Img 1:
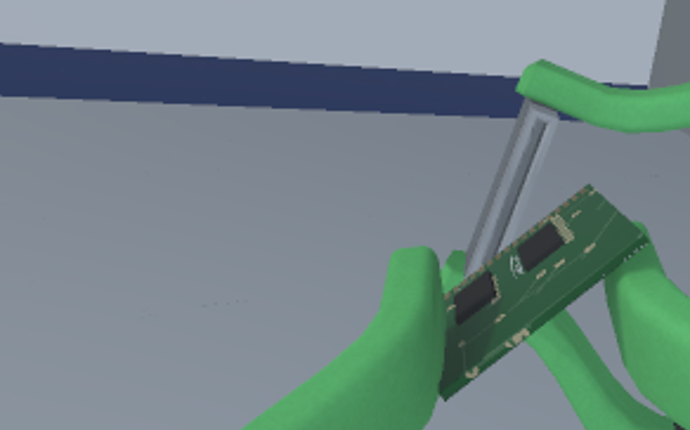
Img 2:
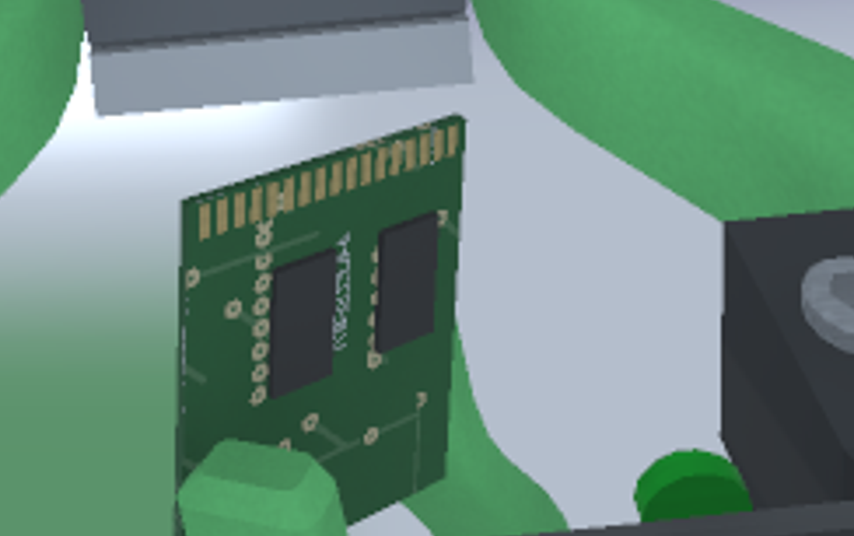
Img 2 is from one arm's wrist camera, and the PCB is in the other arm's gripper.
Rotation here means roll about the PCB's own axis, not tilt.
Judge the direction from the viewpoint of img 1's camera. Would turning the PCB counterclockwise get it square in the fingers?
no

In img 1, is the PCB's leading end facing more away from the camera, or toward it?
away
